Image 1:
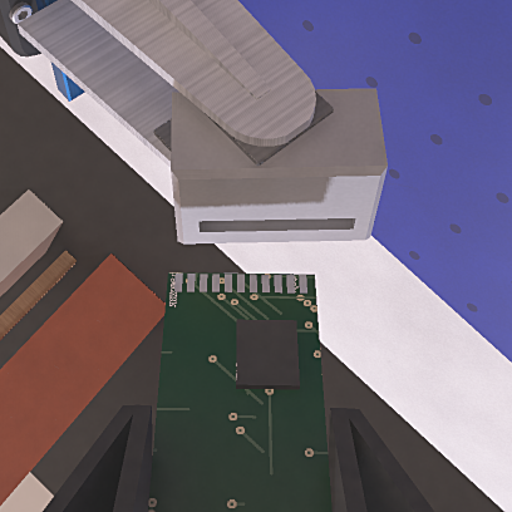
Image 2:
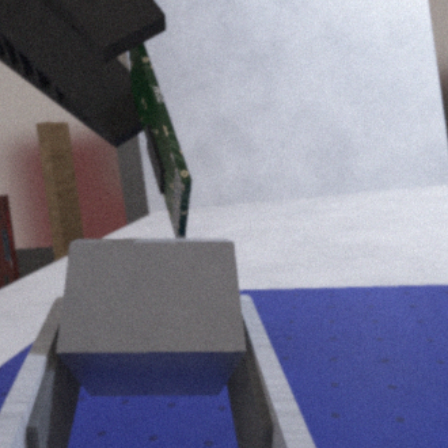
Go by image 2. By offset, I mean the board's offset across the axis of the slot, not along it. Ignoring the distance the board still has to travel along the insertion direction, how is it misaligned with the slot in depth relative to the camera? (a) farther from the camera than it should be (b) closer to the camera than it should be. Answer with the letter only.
b

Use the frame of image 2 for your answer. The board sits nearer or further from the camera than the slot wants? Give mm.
Nearer, 6.2 mm.

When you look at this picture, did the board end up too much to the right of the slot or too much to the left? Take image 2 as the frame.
right

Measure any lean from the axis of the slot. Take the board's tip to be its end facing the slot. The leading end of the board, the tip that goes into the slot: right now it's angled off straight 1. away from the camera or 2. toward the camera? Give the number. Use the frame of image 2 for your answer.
1

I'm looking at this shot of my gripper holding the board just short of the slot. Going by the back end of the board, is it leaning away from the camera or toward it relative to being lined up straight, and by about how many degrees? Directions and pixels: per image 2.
Toward the camera, 3°

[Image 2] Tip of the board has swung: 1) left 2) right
2

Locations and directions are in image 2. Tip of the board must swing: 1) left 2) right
1

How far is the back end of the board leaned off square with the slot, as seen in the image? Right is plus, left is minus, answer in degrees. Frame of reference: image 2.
-14°
